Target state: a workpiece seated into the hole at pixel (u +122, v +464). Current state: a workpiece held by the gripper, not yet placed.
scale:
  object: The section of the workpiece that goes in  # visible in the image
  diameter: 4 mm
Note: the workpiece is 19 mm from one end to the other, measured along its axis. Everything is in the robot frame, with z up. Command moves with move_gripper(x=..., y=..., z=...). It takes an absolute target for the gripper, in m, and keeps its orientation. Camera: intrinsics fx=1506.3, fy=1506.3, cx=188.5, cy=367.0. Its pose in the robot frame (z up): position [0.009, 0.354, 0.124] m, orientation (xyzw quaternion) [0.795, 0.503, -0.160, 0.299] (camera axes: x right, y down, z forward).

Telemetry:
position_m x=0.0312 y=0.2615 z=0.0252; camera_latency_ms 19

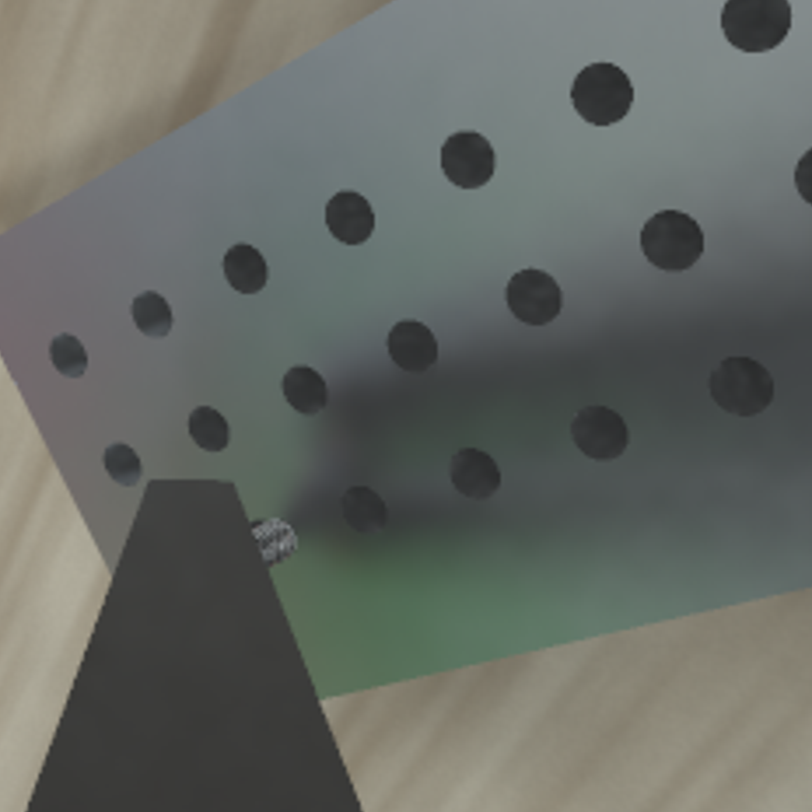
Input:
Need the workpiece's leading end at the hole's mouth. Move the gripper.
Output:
move_gripper(x=0.0192, y=0.2457, z=0.0235)
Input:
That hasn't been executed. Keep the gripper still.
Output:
move_gripper(x=0.0312, y=0.2615, z=0.0252)
